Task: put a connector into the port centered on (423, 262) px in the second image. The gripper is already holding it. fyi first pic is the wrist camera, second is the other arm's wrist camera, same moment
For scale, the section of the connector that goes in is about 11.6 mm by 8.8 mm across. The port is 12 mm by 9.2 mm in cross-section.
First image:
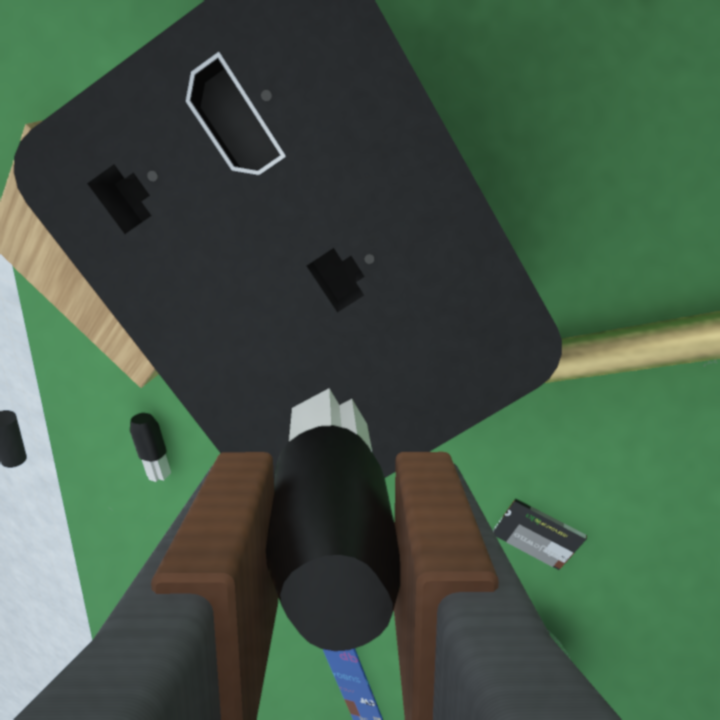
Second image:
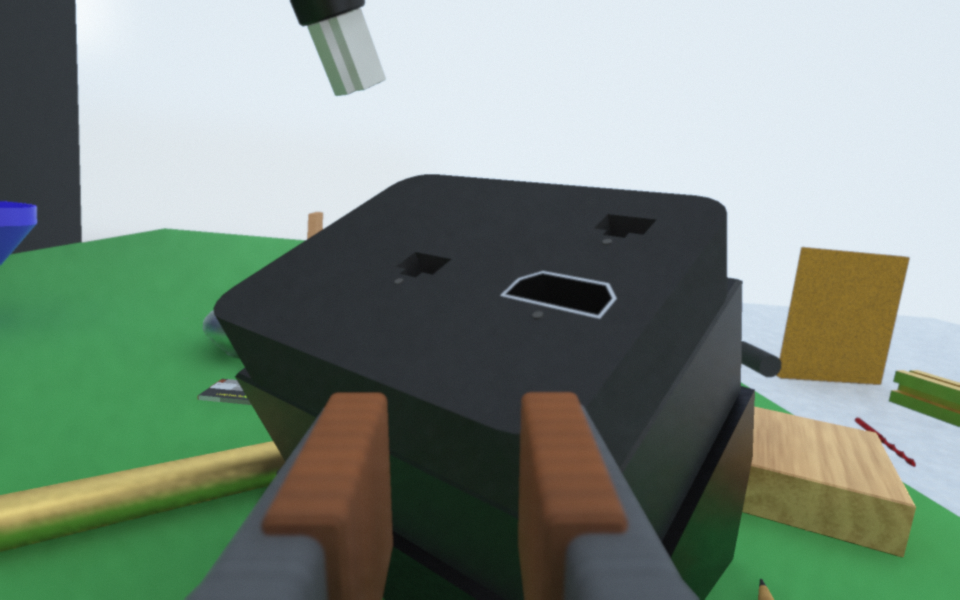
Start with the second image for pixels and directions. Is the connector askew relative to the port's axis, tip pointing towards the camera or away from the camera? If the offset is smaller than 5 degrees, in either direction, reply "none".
none
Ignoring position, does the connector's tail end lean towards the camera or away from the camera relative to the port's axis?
Away
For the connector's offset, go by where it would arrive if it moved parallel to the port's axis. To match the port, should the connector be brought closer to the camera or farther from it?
Closer
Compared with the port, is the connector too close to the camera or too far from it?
Too far
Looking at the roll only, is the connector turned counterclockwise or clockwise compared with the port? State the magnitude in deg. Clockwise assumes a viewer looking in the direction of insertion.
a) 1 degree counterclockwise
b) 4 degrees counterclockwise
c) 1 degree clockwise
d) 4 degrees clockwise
d
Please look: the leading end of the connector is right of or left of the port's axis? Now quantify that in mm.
Left, 1.3 mm
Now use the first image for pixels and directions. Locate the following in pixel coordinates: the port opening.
(335, 280)
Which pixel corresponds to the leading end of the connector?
(328, 426)
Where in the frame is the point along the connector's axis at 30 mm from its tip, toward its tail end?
(334, 544)
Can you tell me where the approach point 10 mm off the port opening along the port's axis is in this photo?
(334, 288)
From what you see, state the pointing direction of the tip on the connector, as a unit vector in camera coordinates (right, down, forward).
[-0.07, -0.33, 0.94]
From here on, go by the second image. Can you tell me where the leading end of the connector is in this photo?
(360, 87)
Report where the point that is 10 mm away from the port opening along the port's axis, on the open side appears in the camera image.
(411, 225)
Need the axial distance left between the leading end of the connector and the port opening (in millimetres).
37.7 mm
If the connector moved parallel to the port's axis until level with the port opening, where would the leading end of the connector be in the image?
(408, 234)
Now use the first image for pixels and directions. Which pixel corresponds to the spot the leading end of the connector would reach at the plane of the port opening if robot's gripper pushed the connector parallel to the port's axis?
(333, 361)
